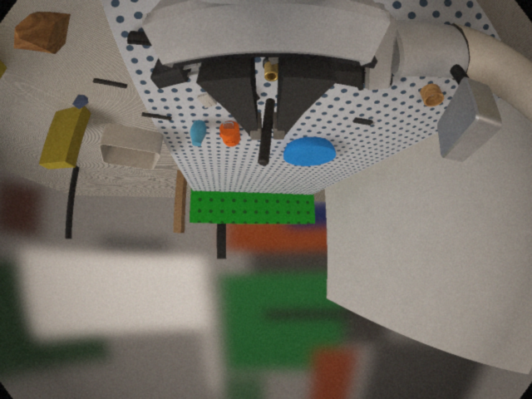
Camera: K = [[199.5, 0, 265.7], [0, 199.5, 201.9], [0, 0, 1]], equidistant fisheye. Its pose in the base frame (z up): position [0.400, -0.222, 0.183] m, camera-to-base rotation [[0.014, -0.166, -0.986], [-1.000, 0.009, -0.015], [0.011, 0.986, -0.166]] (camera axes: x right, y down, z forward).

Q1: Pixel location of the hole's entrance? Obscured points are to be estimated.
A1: (271, 76)
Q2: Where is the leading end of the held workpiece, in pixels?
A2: (270, 100)
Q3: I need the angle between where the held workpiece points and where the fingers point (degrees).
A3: 86
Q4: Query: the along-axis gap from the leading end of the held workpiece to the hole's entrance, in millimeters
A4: 29
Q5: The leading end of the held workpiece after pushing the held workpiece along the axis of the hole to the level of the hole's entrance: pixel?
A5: (269, 76)
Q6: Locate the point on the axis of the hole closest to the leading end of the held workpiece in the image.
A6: (272, 100)
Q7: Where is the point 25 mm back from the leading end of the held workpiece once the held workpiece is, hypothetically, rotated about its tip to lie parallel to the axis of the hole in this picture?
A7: (271, 125)
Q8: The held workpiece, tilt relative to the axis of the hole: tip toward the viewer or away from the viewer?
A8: Away
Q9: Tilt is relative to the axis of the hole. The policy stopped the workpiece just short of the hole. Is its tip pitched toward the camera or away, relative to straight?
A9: Its tip is pitched away from the camera.
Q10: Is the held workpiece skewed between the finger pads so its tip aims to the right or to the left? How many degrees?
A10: 6° right
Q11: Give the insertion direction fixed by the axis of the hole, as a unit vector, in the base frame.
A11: [-0.03, 0.00, -1.00]
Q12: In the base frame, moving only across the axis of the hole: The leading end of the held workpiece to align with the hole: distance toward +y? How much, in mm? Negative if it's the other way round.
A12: -2
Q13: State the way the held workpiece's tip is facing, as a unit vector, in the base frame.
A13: [-0.10, -0.11, -0.99]
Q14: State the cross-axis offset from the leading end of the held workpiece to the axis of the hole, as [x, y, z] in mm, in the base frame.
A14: [-0.2, -1.5, 0.0]
